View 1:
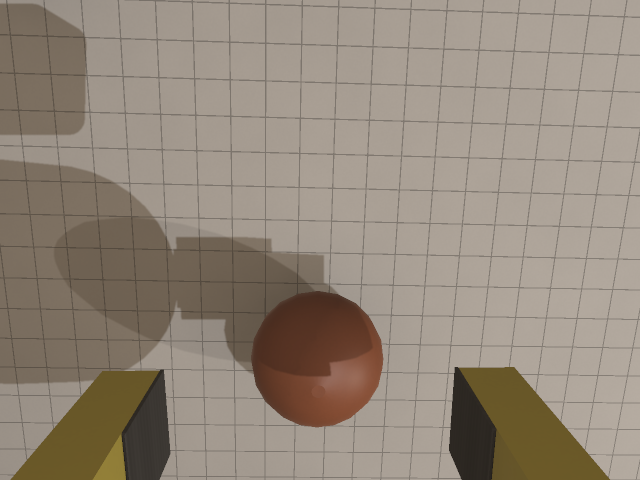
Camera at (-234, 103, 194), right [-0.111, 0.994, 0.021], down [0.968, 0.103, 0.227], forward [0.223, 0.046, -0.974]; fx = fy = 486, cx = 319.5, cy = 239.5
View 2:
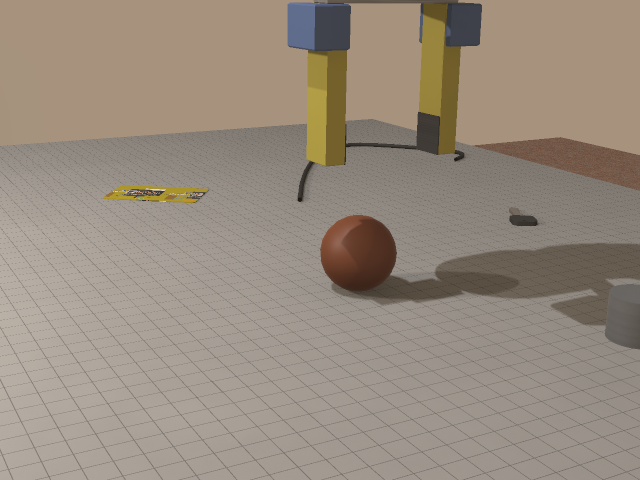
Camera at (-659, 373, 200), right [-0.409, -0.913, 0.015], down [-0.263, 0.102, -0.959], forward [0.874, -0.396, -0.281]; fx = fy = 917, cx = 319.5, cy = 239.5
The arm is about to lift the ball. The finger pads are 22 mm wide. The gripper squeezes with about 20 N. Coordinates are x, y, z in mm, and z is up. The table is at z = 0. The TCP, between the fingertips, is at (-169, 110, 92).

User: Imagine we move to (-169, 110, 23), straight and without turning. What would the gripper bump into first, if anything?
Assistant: Nothing

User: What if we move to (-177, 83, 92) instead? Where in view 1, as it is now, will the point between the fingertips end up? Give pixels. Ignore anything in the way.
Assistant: (196, 371)

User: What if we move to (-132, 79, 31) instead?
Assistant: (214, 399)

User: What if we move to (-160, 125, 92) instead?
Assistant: (368, 447)

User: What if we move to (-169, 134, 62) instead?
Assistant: (388, 360)
